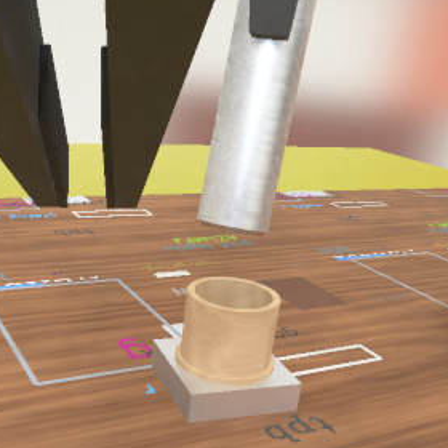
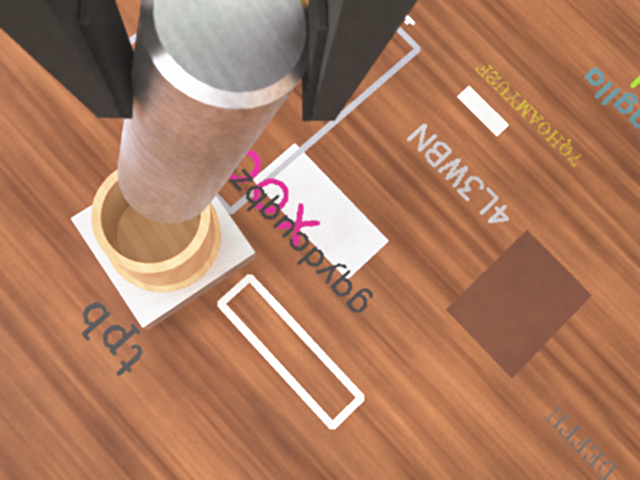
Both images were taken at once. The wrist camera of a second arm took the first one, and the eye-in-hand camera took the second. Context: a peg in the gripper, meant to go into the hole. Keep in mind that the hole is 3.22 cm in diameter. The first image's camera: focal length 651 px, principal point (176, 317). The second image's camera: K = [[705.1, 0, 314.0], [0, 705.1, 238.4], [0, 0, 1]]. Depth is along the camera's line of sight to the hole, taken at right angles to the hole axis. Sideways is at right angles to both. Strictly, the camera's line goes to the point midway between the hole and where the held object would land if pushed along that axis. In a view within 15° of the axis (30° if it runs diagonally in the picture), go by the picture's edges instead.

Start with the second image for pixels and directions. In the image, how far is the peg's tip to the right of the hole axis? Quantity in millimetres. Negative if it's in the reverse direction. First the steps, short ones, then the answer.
Bottom at (168, 176), hole at (150, 214)
Gap along the axis ≈ 23.6 mm
Pushed straight in, it lands at (177, 197)
Its miss has a component of 31.3 px to the right
Scale that way ≈ 3.11 px/mm
Offset = 31.3 / 3.11 = 10.1 mm
Final answer: 10.1
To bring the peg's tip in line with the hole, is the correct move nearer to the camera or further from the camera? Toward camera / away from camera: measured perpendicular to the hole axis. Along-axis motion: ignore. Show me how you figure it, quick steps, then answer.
The second image: bottom at (168, 176), hole at (150, 214)
The first image: bottom at (231, 230), hole at (233, 293)
Let g be the gap along the axis, d the offset away from the second image's camera, and s the offset to the right in the second image
s ≈ 10.0 mm
In the second image it looks 7.3 mm out along the axis: 0.28 g + 0.96 d - 0.07 s = 7.3
In the first image it looks 25.2 mm out along the axis: 0.93 g - 0.12 d + 0.33 s = 25.2
Solving: g = 23.7 mm, d = 1.4 mm
Final answer: nearer
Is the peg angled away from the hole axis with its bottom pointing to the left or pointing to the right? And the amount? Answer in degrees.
left, 11°
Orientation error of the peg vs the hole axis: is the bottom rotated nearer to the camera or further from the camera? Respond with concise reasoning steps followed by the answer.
Bottom at (168, 176)
50 mm back along its center line: (191, 119)
If it were straight, that would be at (140, 110)
The difference has a component of 27.3 px nearer to the camera
At about 4.19 px/mm, that's 27.3 / 4.19 = 6.5 mm
Its back end leans asin(6.5 / 50) = 7° that way, so its bottom points further from the camera
Final answer: further
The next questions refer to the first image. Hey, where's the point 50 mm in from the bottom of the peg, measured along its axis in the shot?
(256, 103)
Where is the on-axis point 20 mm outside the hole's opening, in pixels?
(240, 246)
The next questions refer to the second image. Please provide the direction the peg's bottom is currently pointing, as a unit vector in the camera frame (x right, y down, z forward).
[-0.30, 0.17, 0.94]
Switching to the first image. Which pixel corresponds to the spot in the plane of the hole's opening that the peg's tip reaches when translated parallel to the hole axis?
(223, 284)
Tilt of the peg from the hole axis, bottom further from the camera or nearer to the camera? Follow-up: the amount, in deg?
nearer, 13°
